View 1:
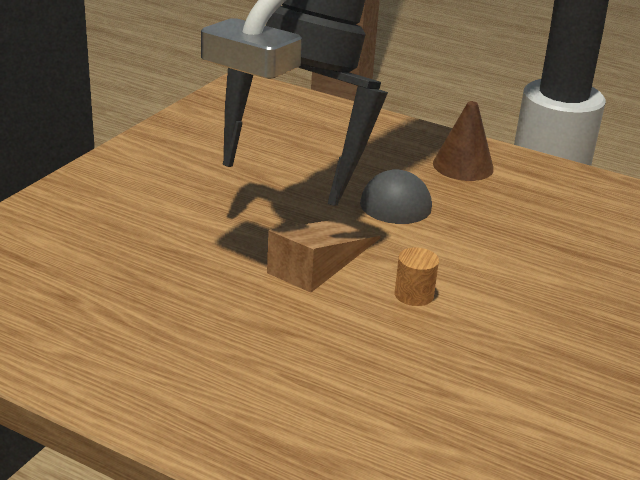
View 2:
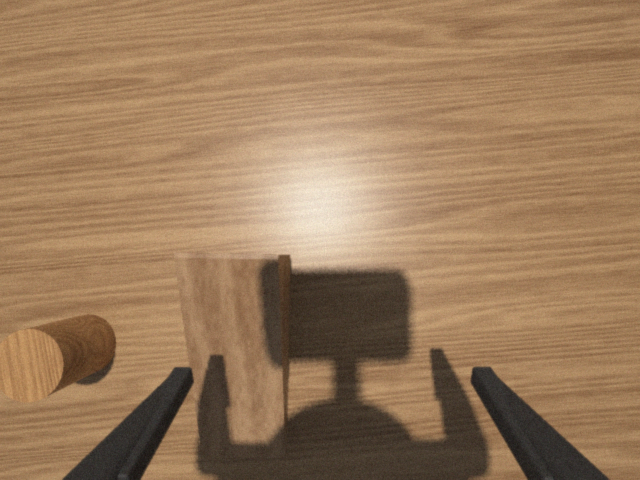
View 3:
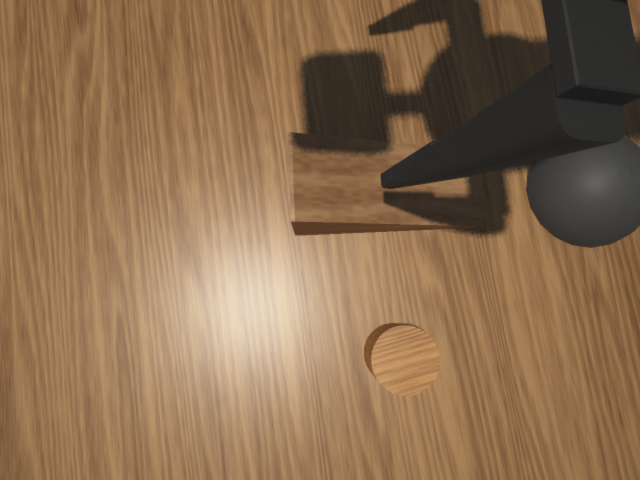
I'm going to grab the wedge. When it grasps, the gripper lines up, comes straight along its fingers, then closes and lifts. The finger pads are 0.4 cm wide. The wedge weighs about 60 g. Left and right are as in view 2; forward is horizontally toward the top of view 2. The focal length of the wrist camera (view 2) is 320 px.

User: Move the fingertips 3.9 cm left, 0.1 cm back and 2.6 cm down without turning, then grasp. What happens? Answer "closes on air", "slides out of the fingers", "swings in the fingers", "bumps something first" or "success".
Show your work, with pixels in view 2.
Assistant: Open fingertips: (130, 353) and (353, 352)
Their height above the table: 3.0 cm
Way in: clear.
Between the pads: nothing. They close 0.5 cm short of it.
Answer: closes on air
